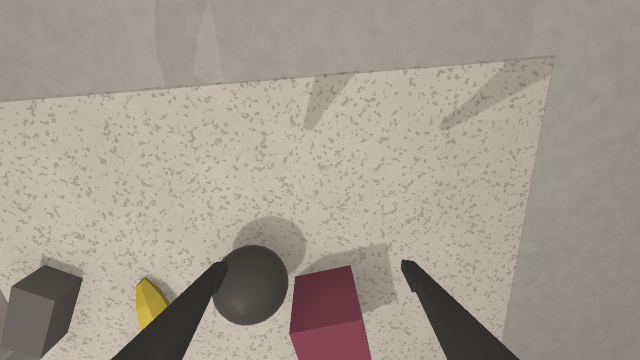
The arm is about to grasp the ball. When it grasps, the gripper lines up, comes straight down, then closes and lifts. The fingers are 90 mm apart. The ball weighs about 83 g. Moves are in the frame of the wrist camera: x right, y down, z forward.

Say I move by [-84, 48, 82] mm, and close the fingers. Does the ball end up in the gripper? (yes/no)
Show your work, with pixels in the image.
Open fingertips: [160, 292] and [270, 291]
Their height above the table: 43 mm
Way in: a finger hits the ball at [267, 307].
Answer: no

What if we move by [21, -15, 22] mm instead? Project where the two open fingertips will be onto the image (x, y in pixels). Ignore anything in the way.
[276, 229] and [425, 228]

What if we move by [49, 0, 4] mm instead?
[322, 262] and [489, 261]
